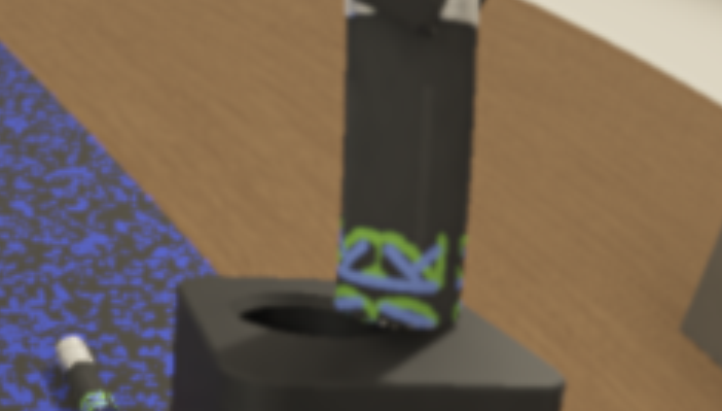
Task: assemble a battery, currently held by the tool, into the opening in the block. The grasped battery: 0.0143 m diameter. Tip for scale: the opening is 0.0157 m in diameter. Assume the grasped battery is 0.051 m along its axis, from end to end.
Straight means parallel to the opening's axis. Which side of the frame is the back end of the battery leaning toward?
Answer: Left
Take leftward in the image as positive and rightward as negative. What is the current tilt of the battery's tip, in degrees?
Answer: -1.6°
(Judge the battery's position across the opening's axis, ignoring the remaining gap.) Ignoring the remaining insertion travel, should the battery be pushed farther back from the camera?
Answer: No.
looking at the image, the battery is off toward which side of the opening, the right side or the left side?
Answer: the right side
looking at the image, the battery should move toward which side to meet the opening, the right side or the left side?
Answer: the left side
